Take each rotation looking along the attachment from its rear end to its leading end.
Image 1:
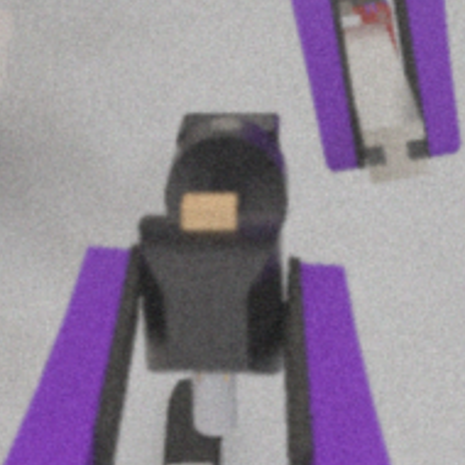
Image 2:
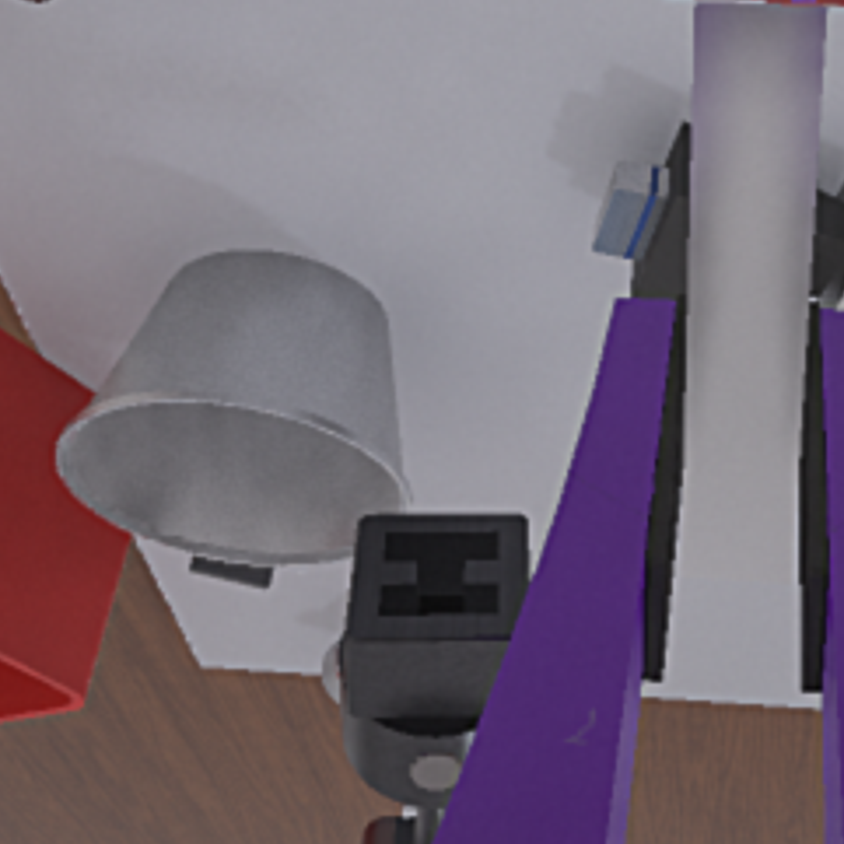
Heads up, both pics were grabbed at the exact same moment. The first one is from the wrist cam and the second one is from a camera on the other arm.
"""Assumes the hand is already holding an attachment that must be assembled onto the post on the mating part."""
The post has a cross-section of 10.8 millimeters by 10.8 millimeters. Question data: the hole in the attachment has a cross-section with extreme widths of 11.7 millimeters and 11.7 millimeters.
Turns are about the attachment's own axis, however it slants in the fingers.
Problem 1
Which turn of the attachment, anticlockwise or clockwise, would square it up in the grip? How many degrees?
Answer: 5 deg clockwise

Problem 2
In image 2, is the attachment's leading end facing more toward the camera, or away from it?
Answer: Toward
